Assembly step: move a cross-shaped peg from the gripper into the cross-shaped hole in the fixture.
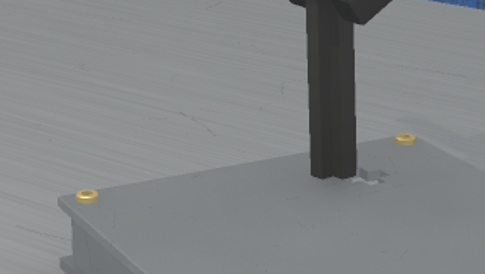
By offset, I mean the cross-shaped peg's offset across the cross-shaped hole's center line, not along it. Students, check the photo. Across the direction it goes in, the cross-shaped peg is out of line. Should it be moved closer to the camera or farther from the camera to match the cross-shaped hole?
Farther
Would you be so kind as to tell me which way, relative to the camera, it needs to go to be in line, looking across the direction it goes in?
Away from the camera
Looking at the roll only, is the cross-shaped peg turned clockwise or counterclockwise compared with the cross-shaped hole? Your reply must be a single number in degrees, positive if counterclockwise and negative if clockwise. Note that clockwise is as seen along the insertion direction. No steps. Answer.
10
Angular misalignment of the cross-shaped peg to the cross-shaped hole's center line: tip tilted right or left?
Right
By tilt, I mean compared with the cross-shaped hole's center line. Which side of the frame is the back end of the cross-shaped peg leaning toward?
Left
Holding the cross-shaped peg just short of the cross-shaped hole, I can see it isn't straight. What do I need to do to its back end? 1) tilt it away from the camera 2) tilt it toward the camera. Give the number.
2
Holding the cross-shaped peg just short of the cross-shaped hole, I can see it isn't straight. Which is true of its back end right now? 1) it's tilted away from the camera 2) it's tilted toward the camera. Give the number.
1
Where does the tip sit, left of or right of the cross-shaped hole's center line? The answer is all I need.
Left
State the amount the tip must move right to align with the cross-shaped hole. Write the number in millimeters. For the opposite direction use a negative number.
8
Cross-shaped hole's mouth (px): (365, 176)
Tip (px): (334, 173)
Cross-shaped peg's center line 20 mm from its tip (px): (331, 94)
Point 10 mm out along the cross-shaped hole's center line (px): (366, 138)
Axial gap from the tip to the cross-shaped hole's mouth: 2 mm
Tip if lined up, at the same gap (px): (365, 168)
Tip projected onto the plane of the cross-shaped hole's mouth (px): (333, 180)
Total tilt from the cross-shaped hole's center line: 4 degrees
